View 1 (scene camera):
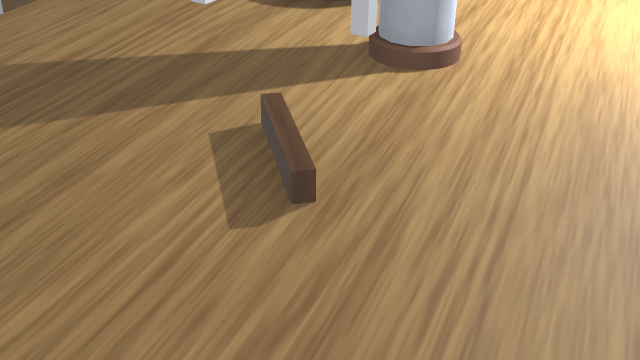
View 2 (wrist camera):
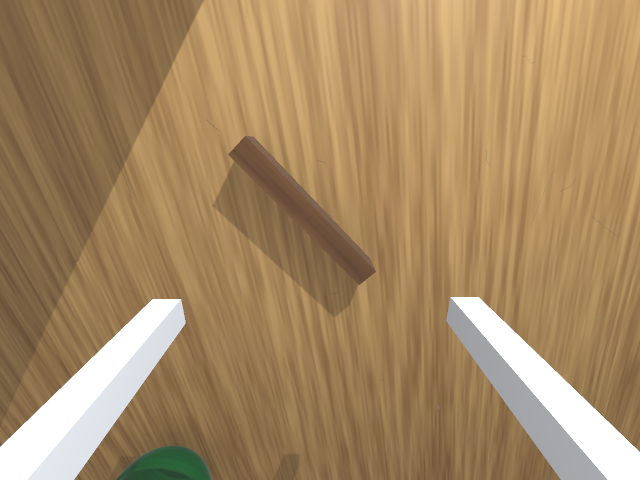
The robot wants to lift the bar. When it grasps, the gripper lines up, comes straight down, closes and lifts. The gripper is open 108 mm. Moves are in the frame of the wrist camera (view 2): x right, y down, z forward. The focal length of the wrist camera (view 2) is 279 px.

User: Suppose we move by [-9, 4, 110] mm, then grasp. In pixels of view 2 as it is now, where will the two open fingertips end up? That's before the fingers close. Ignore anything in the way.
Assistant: [240, 281] and [374, 280]

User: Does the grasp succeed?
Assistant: No.

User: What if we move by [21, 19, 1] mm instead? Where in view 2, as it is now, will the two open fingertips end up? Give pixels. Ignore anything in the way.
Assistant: [235, 355] and [496, 353]

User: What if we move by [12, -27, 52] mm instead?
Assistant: [246, 243] and [427, 242]

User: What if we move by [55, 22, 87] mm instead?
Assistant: [319, 310] and [468, 309]
